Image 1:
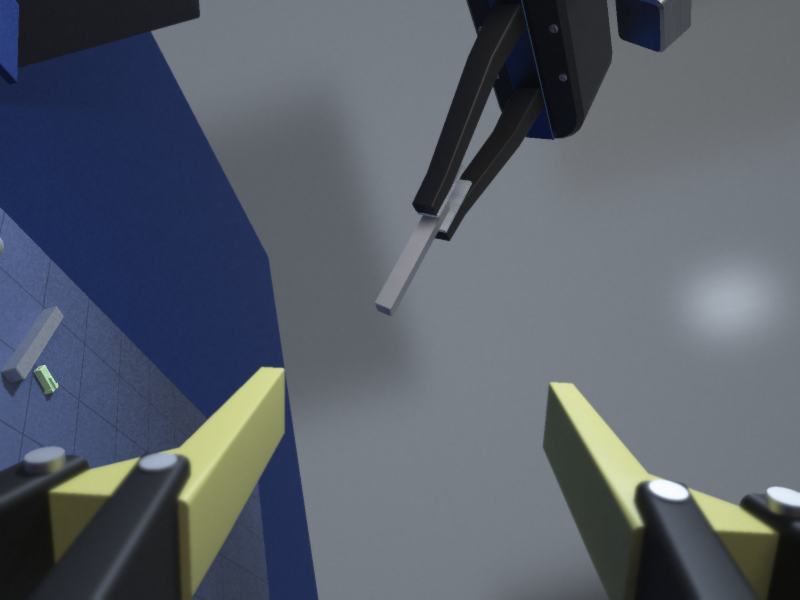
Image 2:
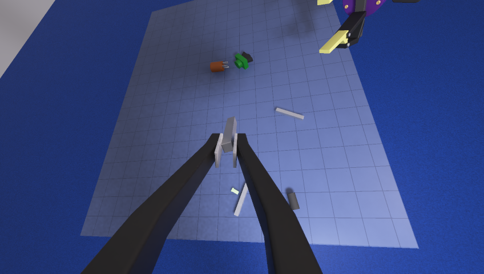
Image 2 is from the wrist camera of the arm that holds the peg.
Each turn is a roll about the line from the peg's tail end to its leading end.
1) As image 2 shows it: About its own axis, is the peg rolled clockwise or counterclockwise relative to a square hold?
Counterclockwise
